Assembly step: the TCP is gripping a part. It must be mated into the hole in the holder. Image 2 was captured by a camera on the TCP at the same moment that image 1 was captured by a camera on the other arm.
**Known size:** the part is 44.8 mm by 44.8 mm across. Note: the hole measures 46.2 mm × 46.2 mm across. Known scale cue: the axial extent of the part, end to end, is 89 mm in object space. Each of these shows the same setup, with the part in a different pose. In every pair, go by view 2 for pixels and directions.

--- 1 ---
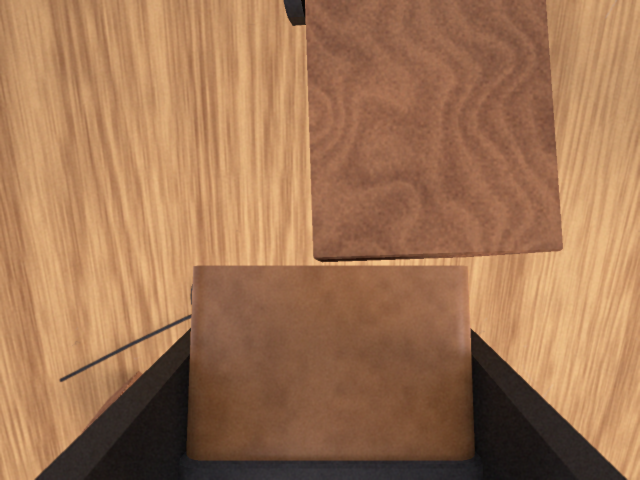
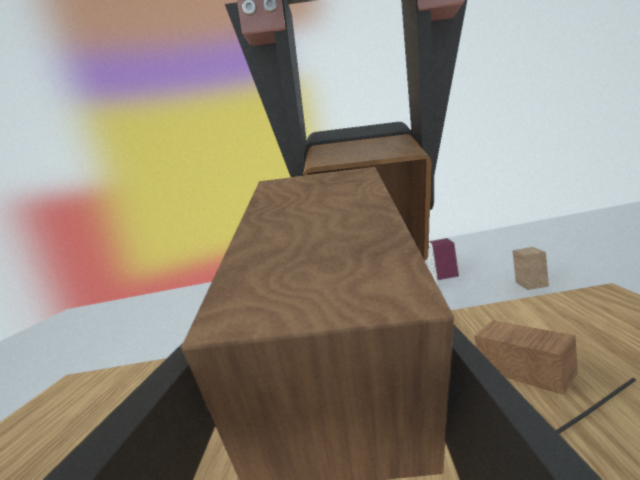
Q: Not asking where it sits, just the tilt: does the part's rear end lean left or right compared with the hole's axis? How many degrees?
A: 2.0 degrees right

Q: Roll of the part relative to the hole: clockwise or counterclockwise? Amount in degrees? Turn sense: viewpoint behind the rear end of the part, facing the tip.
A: 0.2 degrees clockwise

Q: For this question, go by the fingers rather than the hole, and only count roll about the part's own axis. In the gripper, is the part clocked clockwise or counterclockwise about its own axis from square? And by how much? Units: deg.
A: 7.5 degrees counterclockwise

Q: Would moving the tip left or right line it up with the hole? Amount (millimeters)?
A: 19 mm right

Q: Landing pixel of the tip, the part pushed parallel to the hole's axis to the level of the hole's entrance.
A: (324,223)

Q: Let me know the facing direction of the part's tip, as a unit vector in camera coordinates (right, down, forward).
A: [-0.03, -0.48, 0.88]

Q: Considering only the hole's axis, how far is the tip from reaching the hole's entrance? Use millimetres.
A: 3 mm

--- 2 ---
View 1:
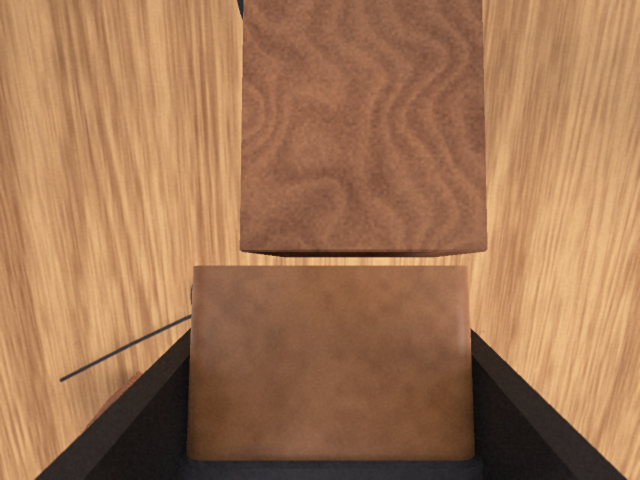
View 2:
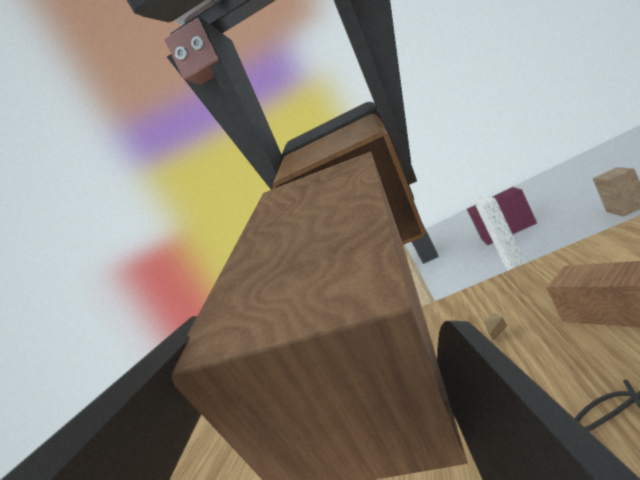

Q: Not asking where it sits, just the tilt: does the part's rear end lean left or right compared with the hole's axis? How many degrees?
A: 1.0 degrees left

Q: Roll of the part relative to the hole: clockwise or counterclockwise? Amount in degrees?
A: 3.8 degrees clockwise

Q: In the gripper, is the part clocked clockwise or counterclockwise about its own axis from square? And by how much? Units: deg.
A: 22.8 degrees counterclockwise

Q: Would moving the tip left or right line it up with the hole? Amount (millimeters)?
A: 6 mm right

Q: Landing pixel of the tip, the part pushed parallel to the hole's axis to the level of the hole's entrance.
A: (336,217)

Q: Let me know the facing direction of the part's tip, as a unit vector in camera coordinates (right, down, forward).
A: [0.03, -0.51, 0.86]

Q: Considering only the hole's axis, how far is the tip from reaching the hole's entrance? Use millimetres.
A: 4 mm

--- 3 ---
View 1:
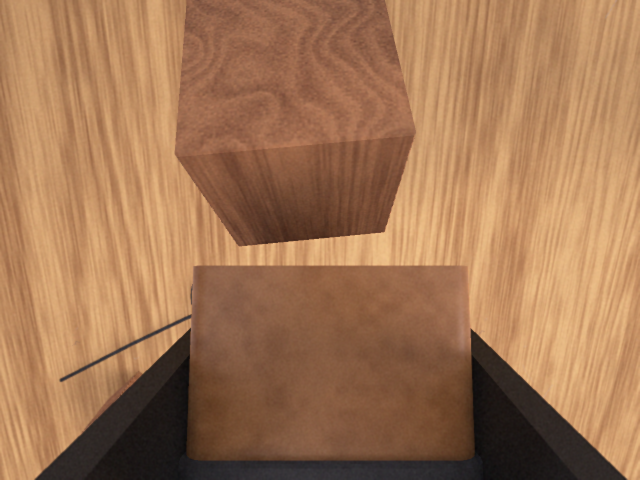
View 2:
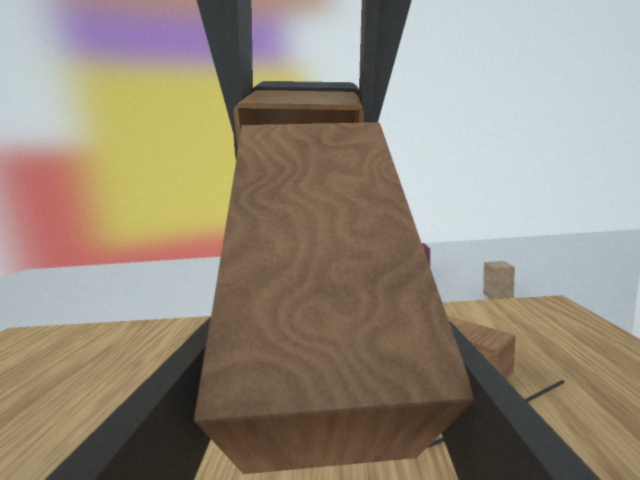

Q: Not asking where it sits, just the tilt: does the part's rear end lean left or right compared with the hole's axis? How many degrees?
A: 9.0 degrees right

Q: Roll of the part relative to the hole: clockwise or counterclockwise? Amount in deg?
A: 0.0 degrees

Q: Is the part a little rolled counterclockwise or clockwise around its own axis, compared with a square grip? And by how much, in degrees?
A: 0.8 degrees clockwise

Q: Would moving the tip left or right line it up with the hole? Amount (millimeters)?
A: 6 mm left

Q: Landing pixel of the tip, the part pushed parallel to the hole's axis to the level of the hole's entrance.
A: (314,164)

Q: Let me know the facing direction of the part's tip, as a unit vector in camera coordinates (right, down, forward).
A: [-0.08, -0.75, 0.66]

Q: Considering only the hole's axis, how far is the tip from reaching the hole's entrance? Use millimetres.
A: 16 mm

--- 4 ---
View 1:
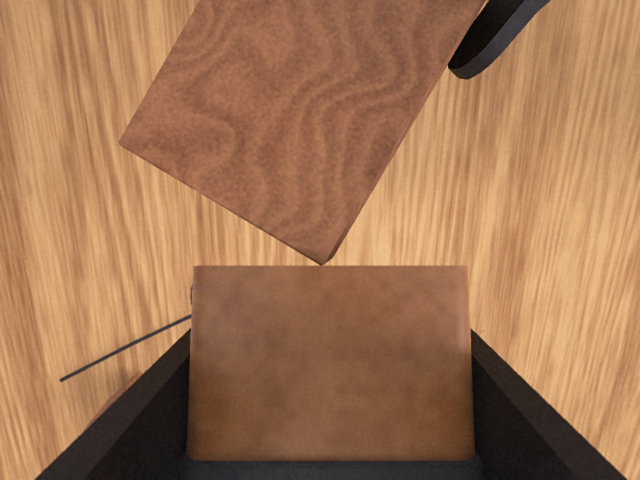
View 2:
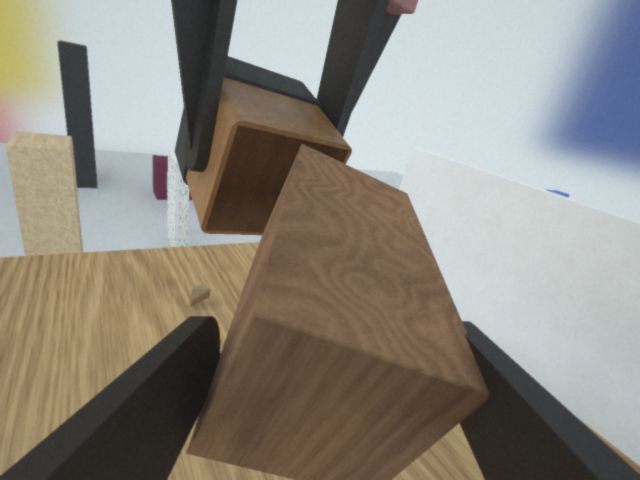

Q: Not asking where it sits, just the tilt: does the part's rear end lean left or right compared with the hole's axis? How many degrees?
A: 16.2 degrees left

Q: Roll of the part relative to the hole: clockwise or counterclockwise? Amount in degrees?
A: 1.2 degrees clockwise

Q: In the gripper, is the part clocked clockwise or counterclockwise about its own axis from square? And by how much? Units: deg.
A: 24.6 degrees clockwise

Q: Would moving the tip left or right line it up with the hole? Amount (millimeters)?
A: 13 mm left

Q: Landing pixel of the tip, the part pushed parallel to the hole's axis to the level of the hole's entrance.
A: (318,195)

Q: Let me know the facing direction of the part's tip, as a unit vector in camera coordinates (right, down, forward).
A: [0.01, -0.54, 0.84]

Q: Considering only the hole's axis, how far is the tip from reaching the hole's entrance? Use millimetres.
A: 13 mm
